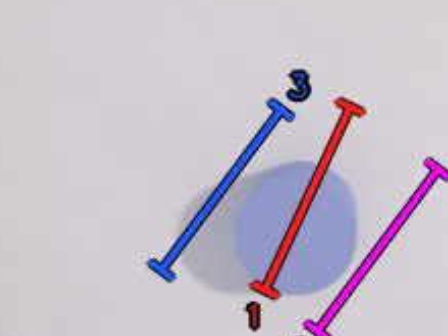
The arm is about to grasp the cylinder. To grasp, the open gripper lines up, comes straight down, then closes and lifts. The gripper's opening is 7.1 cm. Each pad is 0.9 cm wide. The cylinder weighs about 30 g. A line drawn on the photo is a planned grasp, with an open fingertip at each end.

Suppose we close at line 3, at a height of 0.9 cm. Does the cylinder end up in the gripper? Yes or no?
No
